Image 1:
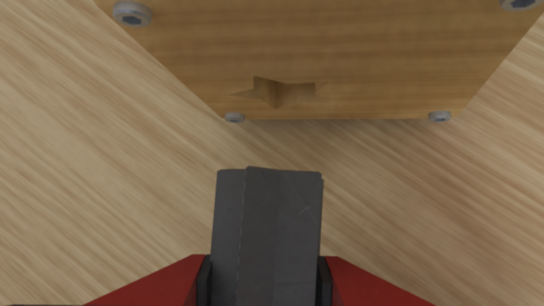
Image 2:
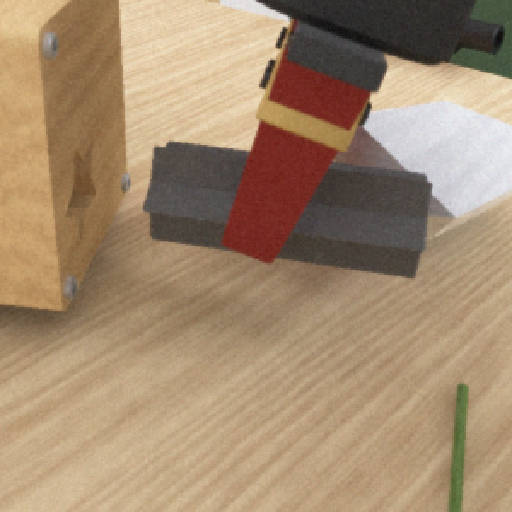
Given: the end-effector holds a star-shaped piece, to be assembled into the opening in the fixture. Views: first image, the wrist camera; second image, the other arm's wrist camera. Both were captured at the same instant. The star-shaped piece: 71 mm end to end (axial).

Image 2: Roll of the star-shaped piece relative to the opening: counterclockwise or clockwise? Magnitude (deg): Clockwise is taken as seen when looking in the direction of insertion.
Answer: Clockwise, 2°

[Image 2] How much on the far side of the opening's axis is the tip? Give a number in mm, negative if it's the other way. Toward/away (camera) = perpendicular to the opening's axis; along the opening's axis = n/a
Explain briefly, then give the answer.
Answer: Image 2: tip at (155, 186), opening at (82, 188)
Image 1: tip at (274, 172), opening at (282, 94)
Let g be the gap along the axis, d the offset away from image 2's camera, and s the offset downward in image 2
s ≈ -2.2 mm
In image 2 it looks 19.6 mm out along the axis: 0.96 g + 0.28 d = 19.6
In image 1 it looks -1.2 mm across the axis (right is positive): 0.94 d - 0.34 s = -1.2
Solving: g = 21.0 mm, d = -2.1 mm
Answer: -2.1

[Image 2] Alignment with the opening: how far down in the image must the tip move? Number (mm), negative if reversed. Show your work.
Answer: Tip at (155, 186), opening at (82, 188)
Gap along the axis ≈ 21.0 mm
Pushed straight in, it lands at (80, 180)
Its miss has a component of 8.0 px up in the image
Scale that way ≈ 3.63 px/mm
Offset = 8.0 / 3.63 = 2.2 mm
Answer: 2.2

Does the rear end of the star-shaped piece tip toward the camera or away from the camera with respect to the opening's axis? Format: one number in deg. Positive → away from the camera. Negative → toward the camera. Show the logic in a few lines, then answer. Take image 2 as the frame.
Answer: If it were straight, the star-shaped piece would be seen about 78° from end-on
It's seen about 78° from end-on
Its rear end leans 78 - 78 = 0°
Answer: 0

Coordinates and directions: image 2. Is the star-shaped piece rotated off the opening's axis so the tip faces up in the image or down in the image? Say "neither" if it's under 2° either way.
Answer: Up
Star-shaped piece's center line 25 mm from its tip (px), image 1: (267, 275)
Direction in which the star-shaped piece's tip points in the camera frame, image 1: [0.07, -0.99, 0.12]
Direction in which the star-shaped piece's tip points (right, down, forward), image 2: [-0.98, -0.13, 0.18]
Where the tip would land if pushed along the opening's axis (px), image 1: (278, 90)
